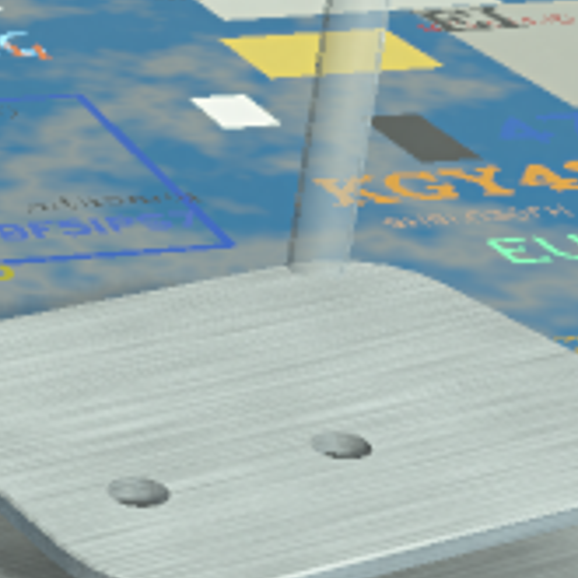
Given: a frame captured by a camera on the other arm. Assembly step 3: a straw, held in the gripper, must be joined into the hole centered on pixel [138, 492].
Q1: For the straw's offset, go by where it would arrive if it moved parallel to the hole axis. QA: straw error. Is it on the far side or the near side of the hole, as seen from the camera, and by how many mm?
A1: Far side, 6.0 mm

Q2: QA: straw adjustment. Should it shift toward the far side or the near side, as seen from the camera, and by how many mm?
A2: Near side, 6.0 mm

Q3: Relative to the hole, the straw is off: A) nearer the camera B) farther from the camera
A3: B

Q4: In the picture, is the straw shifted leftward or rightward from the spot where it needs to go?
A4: It's shifted rightward.
